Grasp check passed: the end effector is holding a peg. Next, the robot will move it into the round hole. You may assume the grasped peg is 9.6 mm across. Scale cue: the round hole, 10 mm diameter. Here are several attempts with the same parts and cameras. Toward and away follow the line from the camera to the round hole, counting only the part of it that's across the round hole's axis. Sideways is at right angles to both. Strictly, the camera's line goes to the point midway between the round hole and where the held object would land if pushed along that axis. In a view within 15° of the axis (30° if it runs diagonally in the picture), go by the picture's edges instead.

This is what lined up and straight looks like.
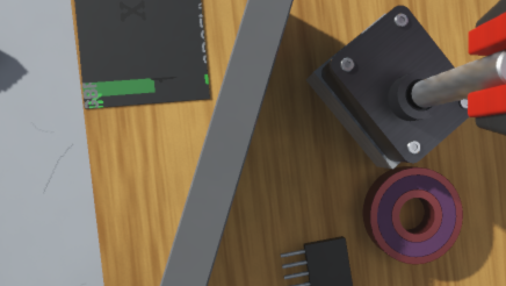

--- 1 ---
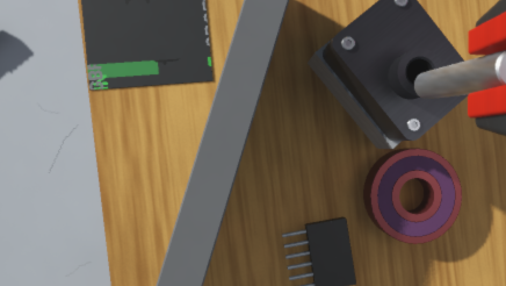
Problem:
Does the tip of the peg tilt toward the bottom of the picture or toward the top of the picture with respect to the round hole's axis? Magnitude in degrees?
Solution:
2° up
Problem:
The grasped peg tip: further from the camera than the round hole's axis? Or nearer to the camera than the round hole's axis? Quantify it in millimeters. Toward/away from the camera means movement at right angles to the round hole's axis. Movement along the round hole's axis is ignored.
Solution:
2 mm nearer
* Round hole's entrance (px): [420, 72]

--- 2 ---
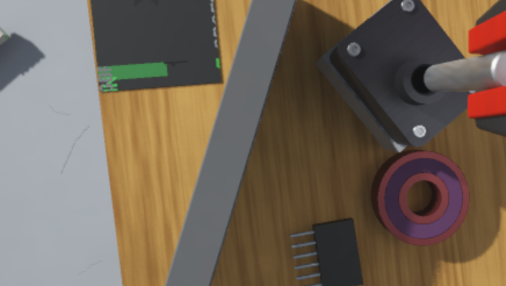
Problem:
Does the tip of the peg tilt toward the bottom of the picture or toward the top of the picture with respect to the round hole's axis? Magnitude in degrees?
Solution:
2° up
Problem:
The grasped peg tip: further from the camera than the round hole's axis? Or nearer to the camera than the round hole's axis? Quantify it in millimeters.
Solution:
2 mm further
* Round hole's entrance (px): [426, 79]

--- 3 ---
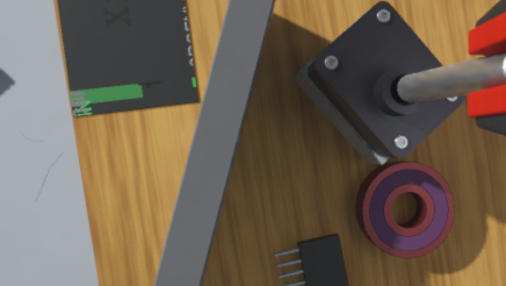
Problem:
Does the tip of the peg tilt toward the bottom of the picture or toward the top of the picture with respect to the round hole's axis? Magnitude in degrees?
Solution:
3° up
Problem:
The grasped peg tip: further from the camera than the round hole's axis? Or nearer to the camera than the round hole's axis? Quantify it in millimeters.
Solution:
0 mm
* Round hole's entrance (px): [405, 90]

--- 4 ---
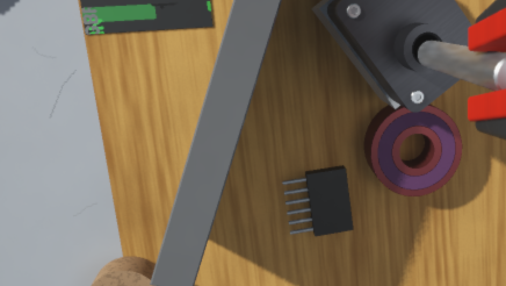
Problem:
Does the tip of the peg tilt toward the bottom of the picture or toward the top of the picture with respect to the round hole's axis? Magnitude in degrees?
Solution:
0°
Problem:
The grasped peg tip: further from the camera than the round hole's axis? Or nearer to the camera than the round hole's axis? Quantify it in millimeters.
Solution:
1 mm further
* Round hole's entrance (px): [427, 48]

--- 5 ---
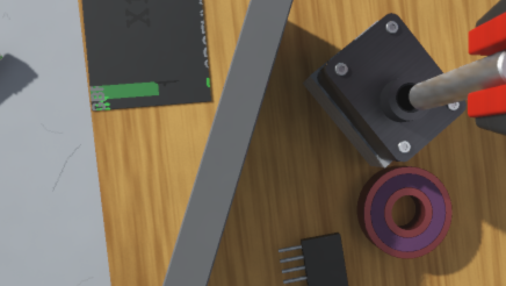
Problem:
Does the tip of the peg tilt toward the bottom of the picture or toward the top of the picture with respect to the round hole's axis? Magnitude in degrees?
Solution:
0°
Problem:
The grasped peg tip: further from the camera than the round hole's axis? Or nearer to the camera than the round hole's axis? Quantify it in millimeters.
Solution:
1 mm nearer
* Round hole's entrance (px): [410, 97]

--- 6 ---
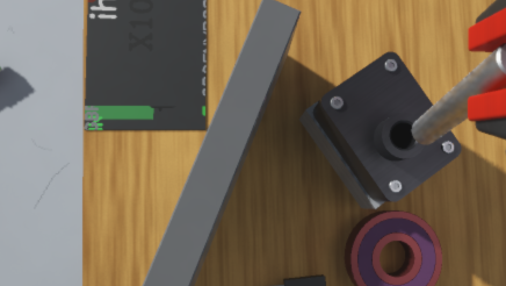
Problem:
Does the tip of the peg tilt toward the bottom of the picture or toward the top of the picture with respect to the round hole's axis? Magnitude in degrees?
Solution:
7° down
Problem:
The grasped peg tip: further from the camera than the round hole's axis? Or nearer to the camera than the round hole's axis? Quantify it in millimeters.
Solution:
2 mm further
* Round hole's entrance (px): [404, 135]

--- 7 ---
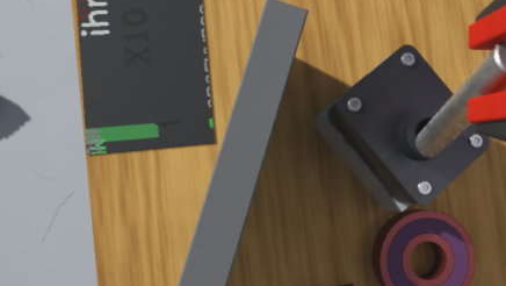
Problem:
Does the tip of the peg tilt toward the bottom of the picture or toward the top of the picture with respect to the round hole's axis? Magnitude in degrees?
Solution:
11° down
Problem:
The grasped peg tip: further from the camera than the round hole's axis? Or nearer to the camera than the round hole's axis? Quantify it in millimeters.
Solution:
2 mm nearer
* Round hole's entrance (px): [430, 133]
